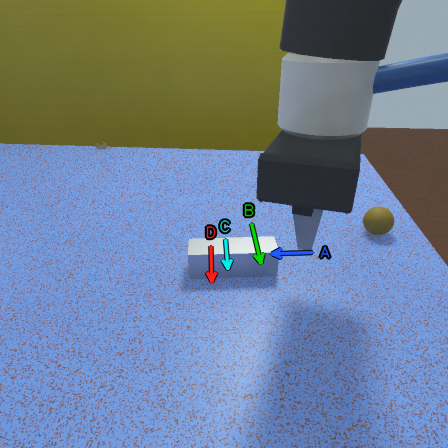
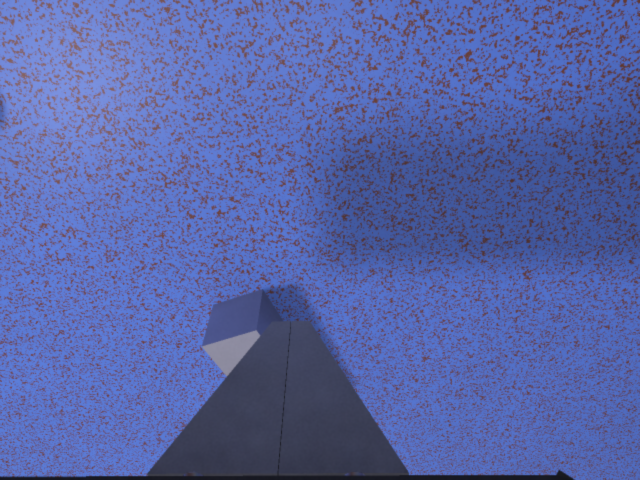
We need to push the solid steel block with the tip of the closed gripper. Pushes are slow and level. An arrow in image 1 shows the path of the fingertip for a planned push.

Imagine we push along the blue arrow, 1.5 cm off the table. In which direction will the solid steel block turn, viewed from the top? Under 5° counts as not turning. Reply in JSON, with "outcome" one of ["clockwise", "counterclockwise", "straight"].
{"outcome": "straight"}
